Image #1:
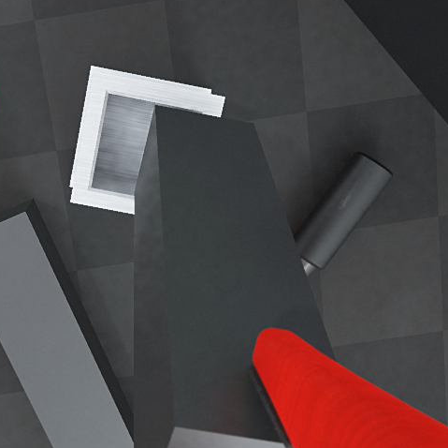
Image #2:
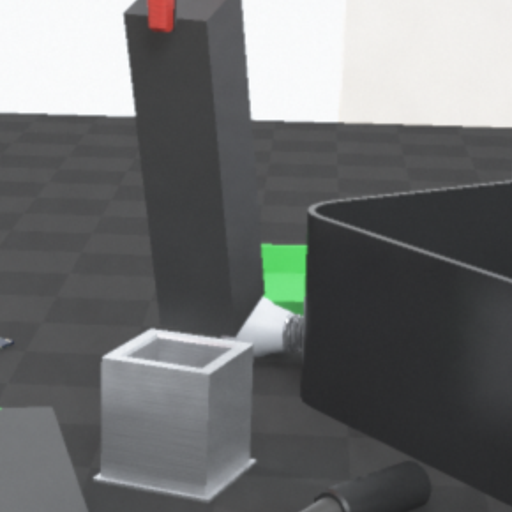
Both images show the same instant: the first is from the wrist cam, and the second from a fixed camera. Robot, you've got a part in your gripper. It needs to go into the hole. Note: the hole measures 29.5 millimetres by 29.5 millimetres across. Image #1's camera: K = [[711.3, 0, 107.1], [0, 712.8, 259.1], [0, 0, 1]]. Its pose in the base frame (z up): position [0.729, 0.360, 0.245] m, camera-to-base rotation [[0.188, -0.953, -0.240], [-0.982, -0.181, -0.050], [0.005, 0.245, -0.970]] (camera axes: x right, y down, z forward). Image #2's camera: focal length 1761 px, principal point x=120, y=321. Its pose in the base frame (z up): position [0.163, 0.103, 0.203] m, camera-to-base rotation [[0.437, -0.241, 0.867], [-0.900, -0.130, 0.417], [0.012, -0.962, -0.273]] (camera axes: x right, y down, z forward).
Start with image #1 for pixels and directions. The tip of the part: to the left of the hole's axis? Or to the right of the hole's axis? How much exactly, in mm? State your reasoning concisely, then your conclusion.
Tip at x=192, y=159, hole at x=146, y=150
Gap along the axis ≈ 16.6 mm
Pushed straight in, it lands at x=185, y=153
Its miss has a component of 39.3 px to the right
Scale that way ≈ 3.22 px/mm
Offset = 39.3 / 3.22 = 12.2 mm
Answer: Right, 12.2 mm
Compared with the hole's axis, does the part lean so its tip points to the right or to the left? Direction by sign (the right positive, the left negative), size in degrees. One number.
2
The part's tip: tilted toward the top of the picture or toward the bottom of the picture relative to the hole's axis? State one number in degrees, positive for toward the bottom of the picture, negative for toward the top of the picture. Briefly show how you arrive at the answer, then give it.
Tip at x=192, y=159
50 mm back along its center line: x=206, y=255
If it were straight, that would be at x=219, y=184
The difference has a component of 73.8 px toward the bottom of the picture
At about 4.38 px/mm, that's 73.8 / 4.38 = 16.8 mm
Its back end leans asin(16.8 / 50) = 20° that way, so its tip points toward the top of the picture
Answer: -20
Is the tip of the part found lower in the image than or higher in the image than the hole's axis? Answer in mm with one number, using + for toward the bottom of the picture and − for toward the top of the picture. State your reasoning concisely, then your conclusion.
Tip at x=192, y=159, hole at x=146, y=150
Gap along the axis ≈ 16.6 mm
Pushed straight in, it lands at x=185, y=153
Its miss has a component of 3.2 px toward the bottom of the picture
Scale that way ≈ 3.25 px/mm
Offset = 3.2 / 3.25 = 1.0 mm
Answer: 1.0
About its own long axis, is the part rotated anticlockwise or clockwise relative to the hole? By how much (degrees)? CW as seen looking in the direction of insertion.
0°
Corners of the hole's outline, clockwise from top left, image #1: x=108, y=93, x=203, y=111, x=182, y=205, x=90, y=188
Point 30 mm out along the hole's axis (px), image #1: x=152, y=161
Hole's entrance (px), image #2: x=178, y=350
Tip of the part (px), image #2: x=213, y=309
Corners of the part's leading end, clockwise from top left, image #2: x=191, y=281, x=265, y=293, x=235, y=337, x=160, y=325
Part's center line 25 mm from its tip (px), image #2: x=207, y=248
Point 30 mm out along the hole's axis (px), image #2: x=180, y=268
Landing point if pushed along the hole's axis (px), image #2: x=211, y=354
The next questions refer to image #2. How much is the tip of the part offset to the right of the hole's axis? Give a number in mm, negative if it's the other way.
11.7
